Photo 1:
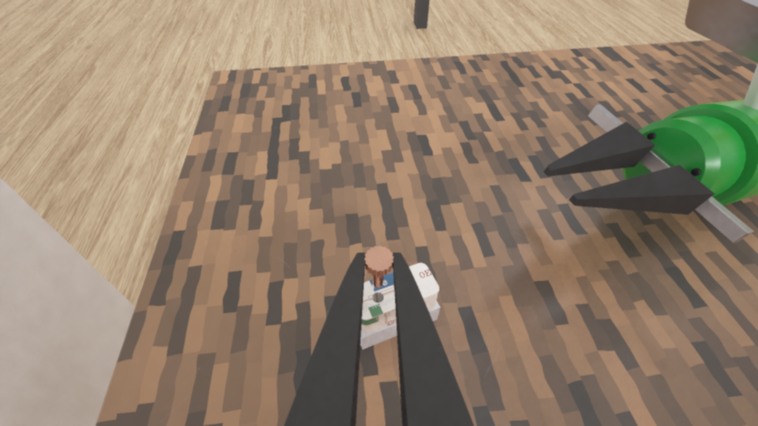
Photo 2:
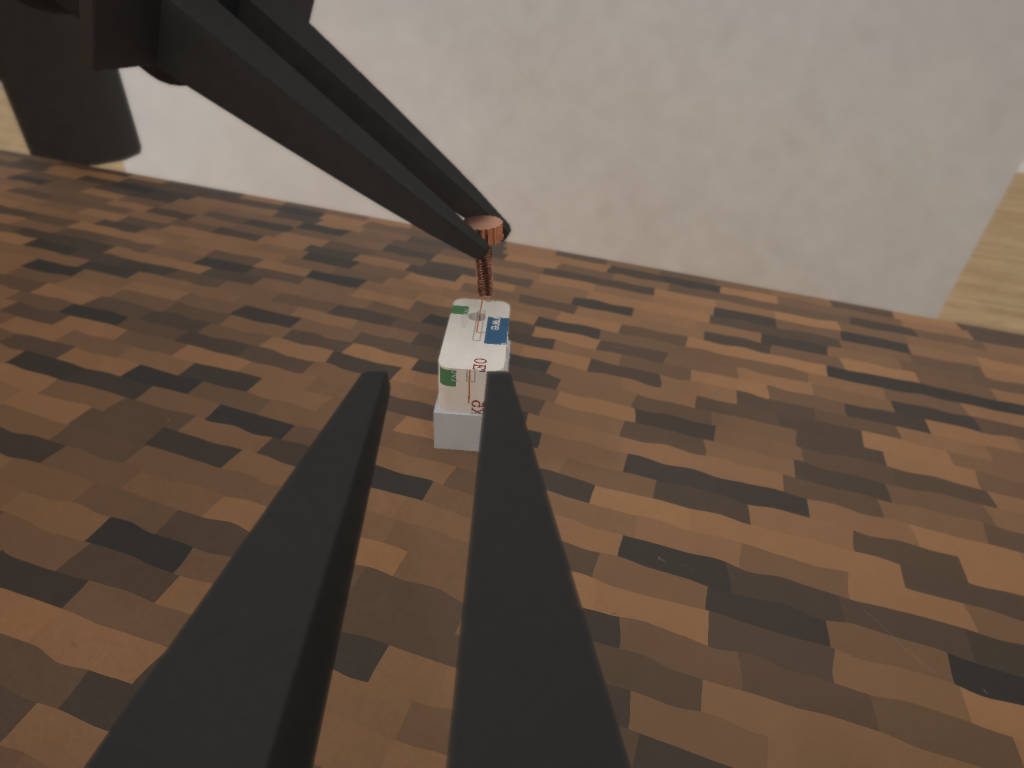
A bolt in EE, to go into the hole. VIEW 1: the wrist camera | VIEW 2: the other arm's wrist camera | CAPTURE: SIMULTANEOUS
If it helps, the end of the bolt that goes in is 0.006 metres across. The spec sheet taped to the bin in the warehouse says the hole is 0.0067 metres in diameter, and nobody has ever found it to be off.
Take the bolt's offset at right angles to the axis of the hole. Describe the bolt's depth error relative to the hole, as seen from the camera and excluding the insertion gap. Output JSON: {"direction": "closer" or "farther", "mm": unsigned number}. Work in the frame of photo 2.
{"direction": "closer", "mm": 1.4}
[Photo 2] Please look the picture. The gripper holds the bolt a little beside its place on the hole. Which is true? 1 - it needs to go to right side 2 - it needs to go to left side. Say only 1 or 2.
2
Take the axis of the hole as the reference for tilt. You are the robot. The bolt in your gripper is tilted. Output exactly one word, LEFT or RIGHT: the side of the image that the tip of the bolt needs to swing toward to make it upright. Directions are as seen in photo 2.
LEFT
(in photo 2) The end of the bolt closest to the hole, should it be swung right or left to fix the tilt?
It should be swung left.
